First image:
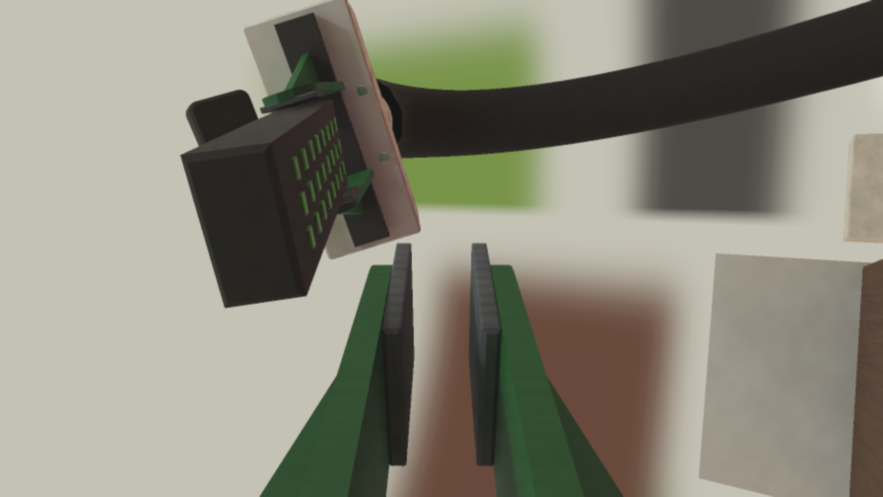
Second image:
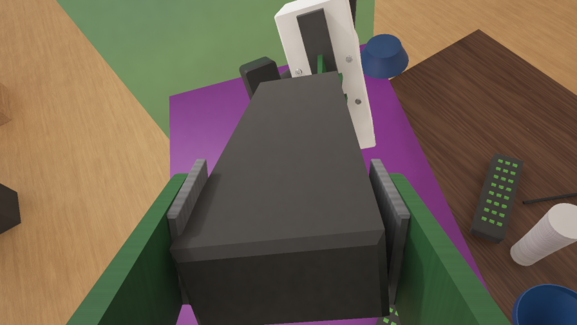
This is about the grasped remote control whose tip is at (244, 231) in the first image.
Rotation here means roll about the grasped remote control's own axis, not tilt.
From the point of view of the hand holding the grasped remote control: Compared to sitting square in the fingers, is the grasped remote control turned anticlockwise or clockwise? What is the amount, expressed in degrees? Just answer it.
Anticlockwise, 9.4 degrees
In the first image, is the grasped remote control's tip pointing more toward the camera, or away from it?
Toward
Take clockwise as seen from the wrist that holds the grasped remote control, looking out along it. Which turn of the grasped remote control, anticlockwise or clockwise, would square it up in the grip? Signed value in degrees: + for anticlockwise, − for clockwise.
-9.4
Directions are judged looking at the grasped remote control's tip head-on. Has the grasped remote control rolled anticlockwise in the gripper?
No
